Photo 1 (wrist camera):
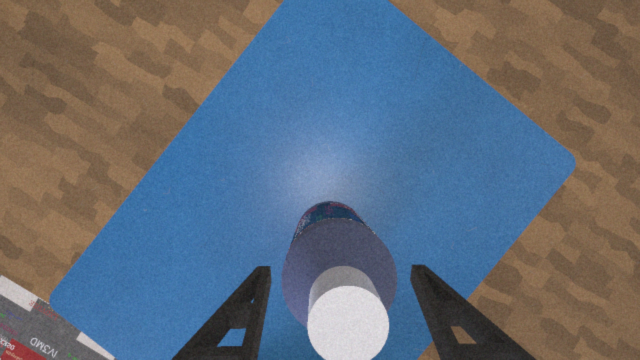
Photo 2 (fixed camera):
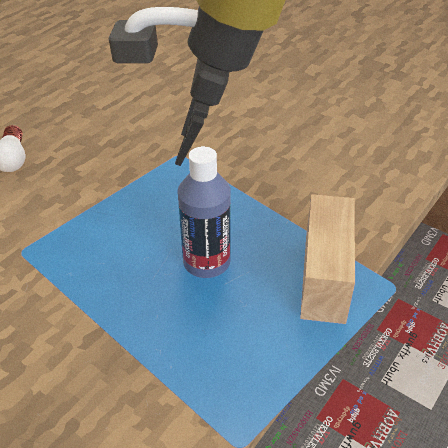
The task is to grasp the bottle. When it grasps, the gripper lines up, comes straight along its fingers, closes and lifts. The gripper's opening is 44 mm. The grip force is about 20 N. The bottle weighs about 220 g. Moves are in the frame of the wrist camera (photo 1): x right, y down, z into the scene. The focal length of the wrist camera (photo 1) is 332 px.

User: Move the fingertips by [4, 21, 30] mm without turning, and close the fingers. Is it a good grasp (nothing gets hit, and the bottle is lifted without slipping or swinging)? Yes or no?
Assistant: Yes

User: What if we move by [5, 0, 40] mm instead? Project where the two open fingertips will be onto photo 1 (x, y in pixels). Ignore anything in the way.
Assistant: [296, 247] and [397, 246]

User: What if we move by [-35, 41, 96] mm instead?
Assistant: [237, 296] and [310, 296]

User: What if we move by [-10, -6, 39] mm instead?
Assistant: [261, 235] and [363, 234]

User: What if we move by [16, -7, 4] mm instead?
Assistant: [320, 248] and [455, 247]

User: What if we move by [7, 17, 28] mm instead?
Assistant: [297, 297] and [408, 296]

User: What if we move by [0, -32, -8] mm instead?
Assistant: [266, 171] and [418, 170]

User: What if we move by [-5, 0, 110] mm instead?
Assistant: [287, 225] and [356, 225]

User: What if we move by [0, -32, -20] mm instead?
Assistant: [259, 171] and [431, 170]
